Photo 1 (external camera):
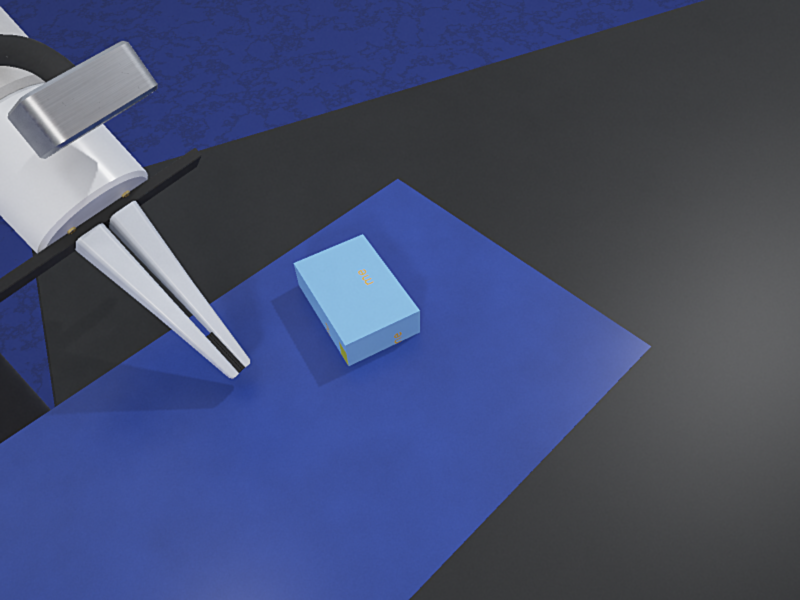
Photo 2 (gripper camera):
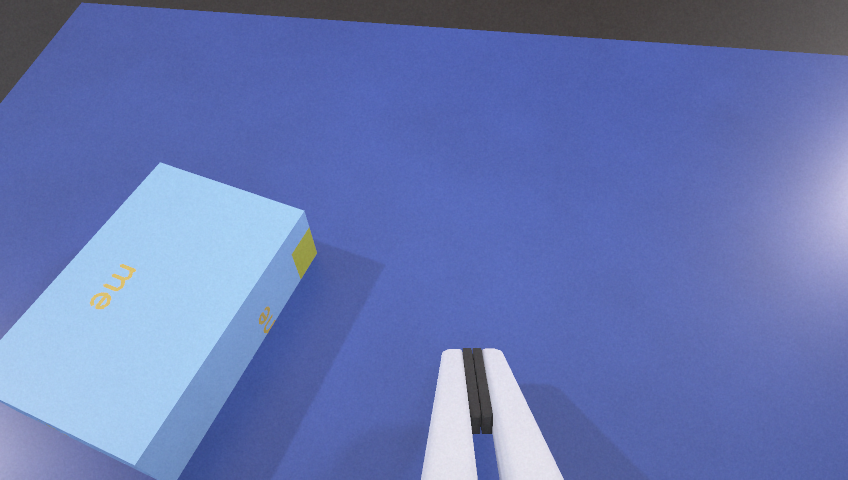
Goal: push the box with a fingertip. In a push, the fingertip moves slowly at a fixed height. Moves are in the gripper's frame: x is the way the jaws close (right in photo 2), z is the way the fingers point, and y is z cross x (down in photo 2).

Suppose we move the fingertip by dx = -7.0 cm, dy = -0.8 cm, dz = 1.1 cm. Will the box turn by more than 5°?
No.

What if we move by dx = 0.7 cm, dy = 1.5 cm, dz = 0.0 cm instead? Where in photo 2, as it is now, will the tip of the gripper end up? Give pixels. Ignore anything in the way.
(498, 409)
